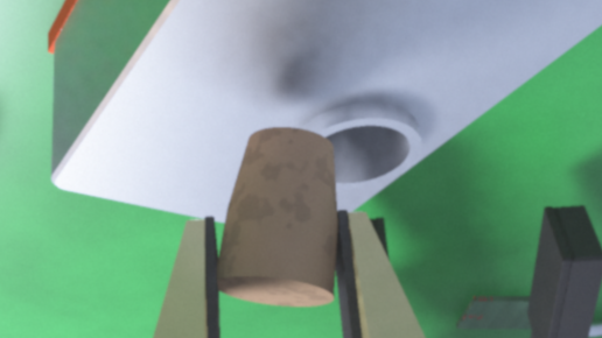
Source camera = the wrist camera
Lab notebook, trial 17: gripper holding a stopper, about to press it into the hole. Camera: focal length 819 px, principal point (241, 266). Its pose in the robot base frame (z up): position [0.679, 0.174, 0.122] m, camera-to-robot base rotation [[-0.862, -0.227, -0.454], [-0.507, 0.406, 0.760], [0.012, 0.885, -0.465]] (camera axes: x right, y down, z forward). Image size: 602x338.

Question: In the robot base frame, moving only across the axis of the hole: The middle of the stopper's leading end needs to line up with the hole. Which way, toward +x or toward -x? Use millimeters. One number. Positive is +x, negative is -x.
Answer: -17.5
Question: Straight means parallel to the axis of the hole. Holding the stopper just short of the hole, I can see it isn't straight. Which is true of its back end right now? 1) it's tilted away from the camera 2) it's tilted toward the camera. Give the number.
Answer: 1
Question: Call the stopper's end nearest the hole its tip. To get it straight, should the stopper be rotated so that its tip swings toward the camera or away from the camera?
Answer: Away from the camera
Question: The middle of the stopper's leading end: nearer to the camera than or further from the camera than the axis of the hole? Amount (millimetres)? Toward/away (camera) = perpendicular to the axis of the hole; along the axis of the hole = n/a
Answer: 14.3 mm nearer
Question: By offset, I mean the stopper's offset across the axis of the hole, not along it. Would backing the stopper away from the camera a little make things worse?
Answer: No
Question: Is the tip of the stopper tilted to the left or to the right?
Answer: The tip is tilted to the right.
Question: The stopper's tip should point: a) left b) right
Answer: a
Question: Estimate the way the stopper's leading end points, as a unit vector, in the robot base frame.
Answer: [0.00, -0.26, -0.96]
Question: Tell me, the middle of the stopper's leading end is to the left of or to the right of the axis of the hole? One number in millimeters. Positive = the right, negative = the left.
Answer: -10.9
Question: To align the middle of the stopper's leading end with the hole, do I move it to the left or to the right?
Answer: right
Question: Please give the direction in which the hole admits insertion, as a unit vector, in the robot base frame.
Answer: [0.08, 0.00, -1.00]
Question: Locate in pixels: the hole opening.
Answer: (357, 156)
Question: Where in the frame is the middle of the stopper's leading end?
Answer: (290, 145)
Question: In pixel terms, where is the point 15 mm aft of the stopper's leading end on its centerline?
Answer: (280, 233)
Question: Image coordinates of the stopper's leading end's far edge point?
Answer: (296, 161)
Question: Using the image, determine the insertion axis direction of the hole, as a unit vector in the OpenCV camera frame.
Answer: [-0.08, -0.90, 0.43]
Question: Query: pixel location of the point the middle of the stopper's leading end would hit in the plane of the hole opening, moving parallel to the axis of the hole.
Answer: (287, 120)
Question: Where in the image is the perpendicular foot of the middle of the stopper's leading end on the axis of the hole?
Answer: (361, 179)
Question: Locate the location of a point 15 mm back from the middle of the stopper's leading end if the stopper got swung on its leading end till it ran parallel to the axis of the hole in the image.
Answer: (301, 226)
